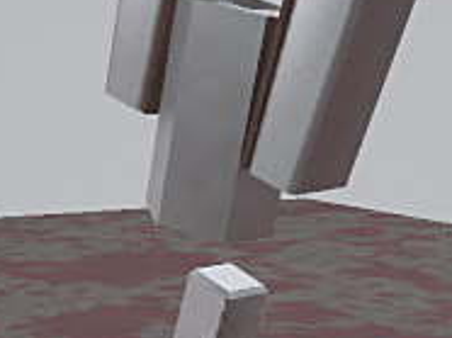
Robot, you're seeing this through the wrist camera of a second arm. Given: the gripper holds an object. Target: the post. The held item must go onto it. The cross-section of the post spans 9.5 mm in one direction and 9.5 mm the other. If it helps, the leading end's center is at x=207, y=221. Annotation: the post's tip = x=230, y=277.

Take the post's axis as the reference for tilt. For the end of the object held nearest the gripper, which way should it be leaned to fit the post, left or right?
right
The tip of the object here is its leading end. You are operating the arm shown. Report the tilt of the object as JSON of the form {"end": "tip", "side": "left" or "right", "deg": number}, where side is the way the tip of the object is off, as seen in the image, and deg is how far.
{"end": "tip", "side": "right", "deg": 4}
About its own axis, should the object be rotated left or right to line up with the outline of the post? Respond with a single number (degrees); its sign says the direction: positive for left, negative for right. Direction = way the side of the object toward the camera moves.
-1
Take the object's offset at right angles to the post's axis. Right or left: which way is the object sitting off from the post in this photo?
left
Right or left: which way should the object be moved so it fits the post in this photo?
right
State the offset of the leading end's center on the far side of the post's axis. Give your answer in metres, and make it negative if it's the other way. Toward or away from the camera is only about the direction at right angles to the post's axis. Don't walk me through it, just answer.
-0.006
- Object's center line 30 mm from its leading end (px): x=245, y=16
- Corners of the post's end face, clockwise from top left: x=195, y=268, x=230, y=262, x=264, y=285, x=229, y=292
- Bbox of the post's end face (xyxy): [195, 262, 264, 292]
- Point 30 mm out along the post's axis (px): x=278, y=94
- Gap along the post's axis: 0.010 m
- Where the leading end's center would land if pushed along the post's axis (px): x=192, y=282
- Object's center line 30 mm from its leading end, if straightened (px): x=257, y=21
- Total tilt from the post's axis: 5 degrees
